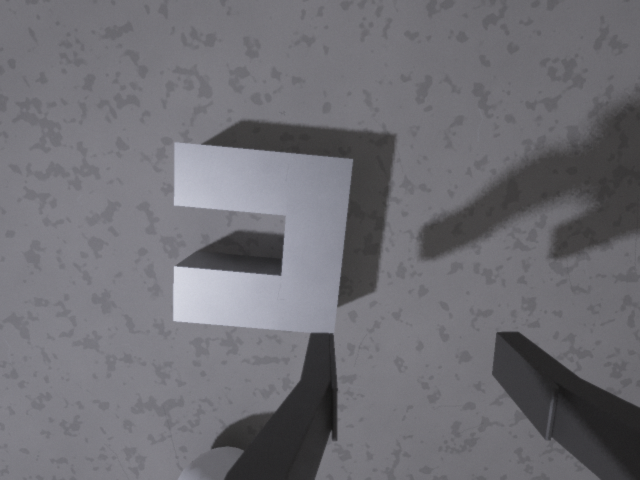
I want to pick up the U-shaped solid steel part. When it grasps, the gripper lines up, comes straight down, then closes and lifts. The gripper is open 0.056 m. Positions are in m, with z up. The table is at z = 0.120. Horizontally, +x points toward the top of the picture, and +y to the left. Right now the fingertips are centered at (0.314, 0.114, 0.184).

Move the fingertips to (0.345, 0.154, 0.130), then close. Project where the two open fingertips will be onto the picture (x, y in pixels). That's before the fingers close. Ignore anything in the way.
(247, 236) and (363, 235)

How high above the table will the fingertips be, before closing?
0.010 m

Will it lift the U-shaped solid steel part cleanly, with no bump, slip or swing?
Yes.

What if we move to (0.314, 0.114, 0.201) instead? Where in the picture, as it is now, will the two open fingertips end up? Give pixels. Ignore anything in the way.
(335, 383) and (520, 382)

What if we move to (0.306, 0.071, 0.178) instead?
(445, 364) and (596, 364)
